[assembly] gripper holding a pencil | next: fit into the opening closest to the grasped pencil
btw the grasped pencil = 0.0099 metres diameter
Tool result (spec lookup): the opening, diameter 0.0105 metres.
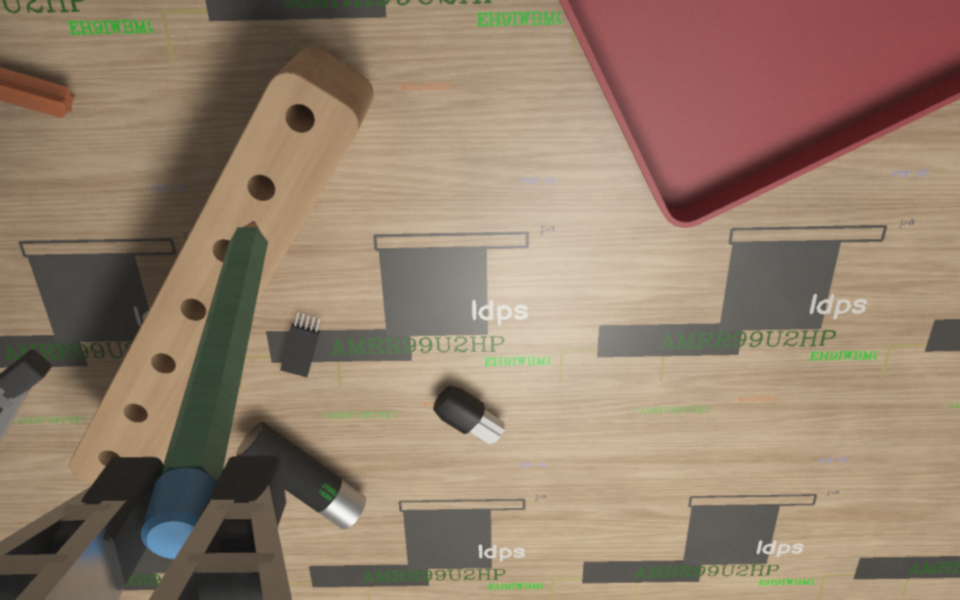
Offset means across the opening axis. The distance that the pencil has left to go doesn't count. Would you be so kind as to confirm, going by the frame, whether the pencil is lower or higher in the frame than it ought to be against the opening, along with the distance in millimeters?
Lower, 7.7 mm
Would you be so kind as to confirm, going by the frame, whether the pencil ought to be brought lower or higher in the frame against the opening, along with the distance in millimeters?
Higher, 7.7 mm
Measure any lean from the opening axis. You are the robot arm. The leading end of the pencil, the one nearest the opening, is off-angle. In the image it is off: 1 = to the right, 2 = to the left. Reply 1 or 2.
2
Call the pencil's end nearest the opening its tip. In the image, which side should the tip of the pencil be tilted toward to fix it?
Right
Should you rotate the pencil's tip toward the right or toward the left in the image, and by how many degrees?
Toward the right, 8.4°
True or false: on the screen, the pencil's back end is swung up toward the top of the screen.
False
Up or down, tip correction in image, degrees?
Down 2.0°
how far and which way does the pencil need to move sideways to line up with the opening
1.8 mm left
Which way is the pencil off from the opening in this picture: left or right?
right
